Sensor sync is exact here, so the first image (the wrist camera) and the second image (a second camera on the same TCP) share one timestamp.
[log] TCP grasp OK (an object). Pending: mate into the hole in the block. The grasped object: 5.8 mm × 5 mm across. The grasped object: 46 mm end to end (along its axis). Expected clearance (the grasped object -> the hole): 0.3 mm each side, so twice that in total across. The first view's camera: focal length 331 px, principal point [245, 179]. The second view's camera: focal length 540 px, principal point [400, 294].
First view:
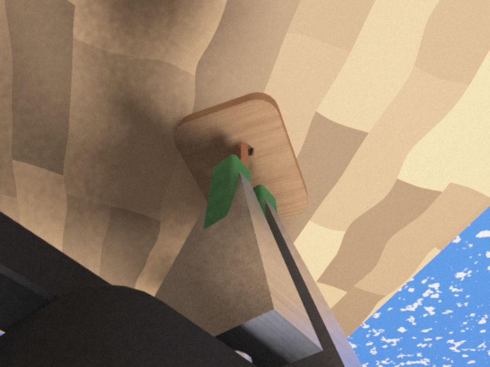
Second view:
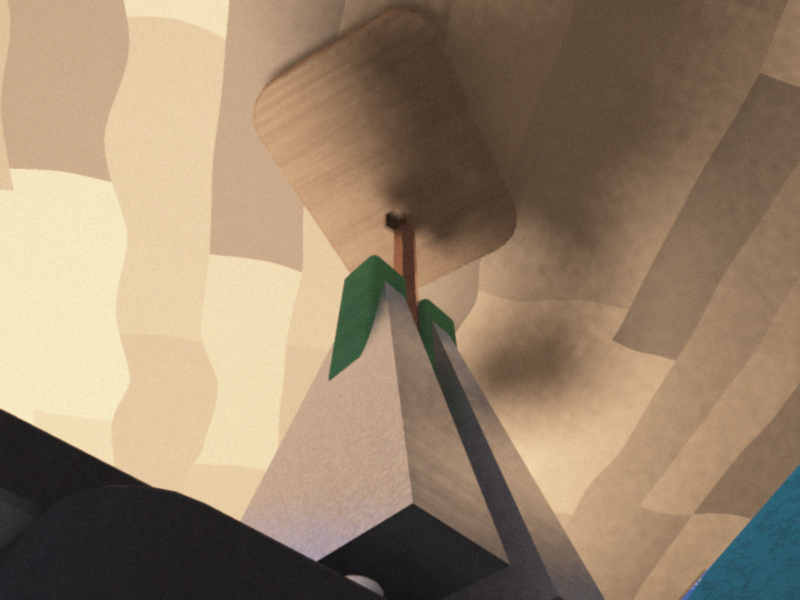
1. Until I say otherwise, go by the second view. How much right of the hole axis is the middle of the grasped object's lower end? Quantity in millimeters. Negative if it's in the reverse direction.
+1.6
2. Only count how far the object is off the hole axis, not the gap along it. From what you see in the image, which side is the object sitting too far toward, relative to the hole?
The right
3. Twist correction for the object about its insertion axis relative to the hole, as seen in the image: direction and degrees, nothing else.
clockwise 17°
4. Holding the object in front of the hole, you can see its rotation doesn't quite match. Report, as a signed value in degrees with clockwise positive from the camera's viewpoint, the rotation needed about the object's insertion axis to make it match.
+17 degrees
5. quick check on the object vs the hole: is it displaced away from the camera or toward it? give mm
away from the camera, 3.0 mm
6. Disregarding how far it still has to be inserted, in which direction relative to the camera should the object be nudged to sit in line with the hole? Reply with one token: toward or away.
toward
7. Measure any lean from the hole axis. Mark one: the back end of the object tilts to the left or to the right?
left
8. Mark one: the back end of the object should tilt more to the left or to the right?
right
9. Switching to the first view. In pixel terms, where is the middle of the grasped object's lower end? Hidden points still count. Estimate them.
[242, 147]
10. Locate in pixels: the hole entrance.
[246, 151]
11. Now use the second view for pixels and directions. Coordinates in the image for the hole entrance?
[396, 221]
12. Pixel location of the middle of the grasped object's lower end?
[404, 233]
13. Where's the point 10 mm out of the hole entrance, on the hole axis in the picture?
[399, 237]
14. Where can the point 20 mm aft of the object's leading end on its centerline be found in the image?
[405, 272]
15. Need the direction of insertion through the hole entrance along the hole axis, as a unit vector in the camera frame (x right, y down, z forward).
[-0.06, -0.52, 0.85]
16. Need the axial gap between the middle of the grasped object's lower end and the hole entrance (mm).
1.4 mm
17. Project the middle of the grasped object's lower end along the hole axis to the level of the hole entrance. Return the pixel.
[404, 230]
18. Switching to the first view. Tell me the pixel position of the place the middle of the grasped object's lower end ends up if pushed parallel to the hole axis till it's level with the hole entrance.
[242, 145]
